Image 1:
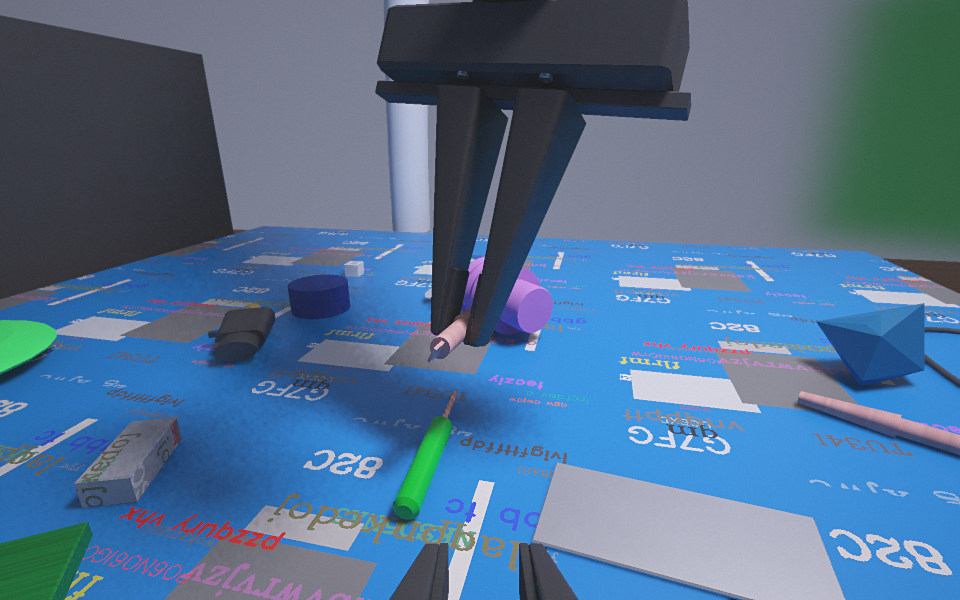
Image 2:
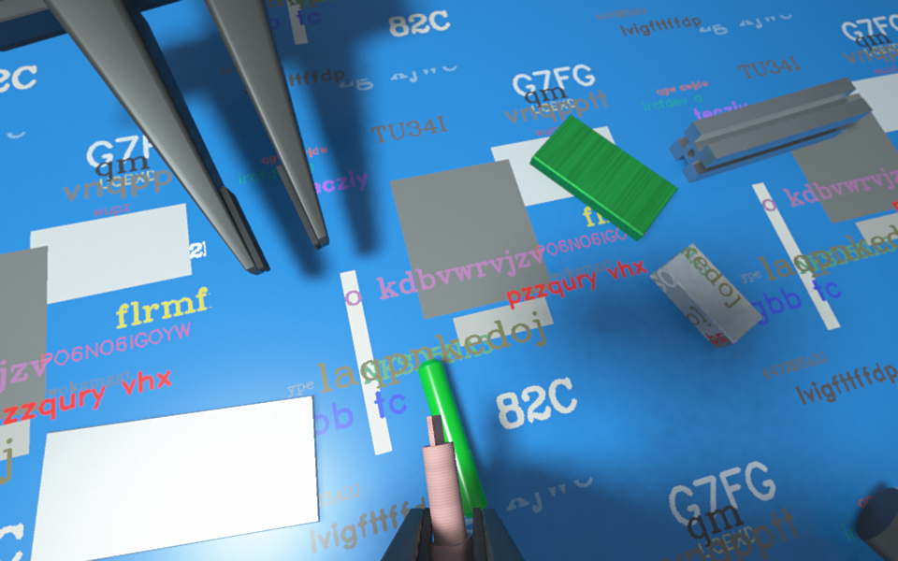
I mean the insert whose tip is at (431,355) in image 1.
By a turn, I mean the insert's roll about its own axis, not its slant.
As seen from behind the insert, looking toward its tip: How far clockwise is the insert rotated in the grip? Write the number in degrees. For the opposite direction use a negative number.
-22.0
